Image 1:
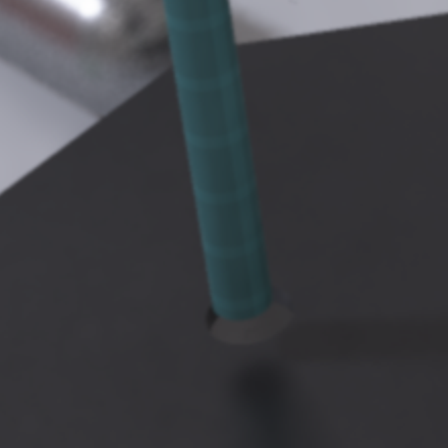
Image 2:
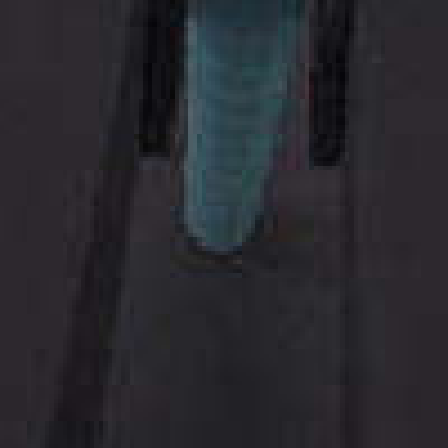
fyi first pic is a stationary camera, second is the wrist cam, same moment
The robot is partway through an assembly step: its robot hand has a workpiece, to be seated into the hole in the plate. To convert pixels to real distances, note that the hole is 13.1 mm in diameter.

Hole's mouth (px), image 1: (249,313)
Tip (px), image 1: (242,300)
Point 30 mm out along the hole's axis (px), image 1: (219,155)
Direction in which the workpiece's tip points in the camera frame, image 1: [0.02, 0.85, 0.52]
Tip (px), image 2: (220,214)
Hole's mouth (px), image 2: (223,173)
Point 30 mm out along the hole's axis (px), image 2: (221,134)
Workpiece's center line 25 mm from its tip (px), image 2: (224,180)
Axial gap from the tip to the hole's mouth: 8.0 mm
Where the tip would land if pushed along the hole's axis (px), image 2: (221,222)
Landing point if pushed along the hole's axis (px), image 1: (250,341)

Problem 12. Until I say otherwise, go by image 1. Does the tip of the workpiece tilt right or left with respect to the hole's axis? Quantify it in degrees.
1.6° left

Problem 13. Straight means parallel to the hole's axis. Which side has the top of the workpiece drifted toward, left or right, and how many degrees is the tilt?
Right, 1.6°

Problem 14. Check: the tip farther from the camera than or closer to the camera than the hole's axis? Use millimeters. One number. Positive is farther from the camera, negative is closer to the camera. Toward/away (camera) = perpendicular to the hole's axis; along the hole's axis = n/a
-6.1

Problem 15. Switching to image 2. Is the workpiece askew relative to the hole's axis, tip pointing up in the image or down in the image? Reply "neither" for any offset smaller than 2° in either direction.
neither
